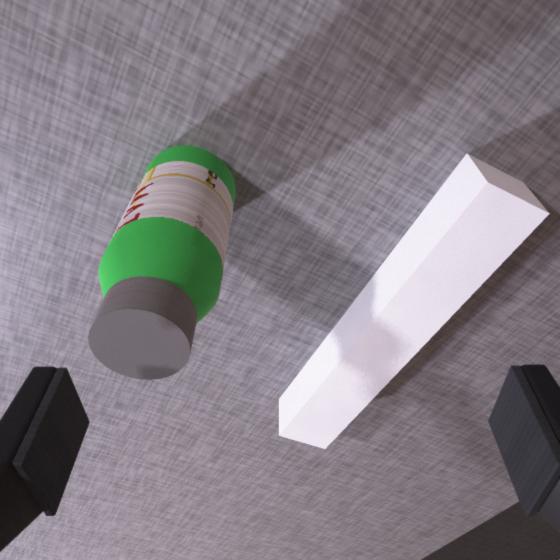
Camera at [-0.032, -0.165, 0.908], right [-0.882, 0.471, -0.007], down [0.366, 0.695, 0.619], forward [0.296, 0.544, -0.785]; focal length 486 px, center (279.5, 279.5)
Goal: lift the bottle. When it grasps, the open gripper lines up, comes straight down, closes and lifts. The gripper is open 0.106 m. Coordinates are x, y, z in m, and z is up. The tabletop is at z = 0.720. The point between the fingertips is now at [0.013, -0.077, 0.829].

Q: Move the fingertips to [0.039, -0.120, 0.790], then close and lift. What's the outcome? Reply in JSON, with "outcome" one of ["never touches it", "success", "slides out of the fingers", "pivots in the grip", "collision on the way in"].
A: {"outcome": "slides out of the fingers"}

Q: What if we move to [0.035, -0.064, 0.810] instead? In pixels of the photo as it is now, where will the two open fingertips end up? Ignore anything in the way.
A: [74, 388] and [414, 387]

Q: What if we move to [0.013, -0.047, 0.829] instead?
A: [151, 453] and [521, 452]

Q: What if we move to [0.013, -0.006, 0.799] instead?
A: [233, 436] and [513, 436]

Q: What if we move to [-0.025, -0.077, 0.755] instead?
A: [231, 193] and [535, 190]

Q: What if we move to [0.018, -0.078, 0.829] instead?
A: [62, 396] and [478, 395]

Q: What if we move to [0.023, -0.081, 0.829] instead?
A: [38, 397] and [453, 396]

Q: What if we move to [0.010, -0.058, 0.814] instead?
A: [147, 387] and [505, 386]

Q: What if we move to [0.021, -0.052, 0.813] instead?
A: [130, 407] and [472, 406]
